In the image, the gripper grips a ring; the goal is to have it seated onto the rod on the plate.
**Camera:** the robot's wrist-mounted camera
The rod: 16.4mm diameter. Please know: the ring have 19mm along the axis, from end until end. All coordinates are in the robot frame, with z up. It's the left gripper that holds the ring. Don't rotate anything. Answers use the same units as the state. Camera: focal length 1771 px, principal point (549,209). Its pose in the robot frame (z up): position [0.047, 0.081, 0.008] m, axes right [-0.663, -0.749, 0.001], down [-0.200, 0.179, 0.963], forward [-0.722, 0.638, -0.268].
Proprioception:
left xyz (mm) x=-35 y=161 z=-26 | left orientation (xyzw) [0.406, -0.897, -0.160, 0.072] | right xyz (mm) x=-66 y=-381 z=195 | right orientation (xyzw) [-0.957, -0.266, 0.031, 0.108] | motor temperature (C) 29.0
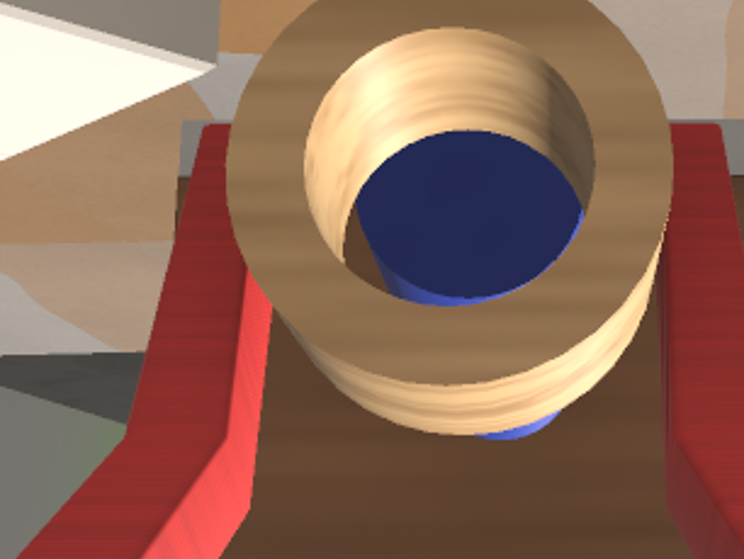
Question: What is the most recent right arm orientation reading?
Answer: [-0.957, -0.266, 0.031, 0.108]
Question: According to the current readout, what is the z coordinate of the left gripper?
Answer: -26 mm
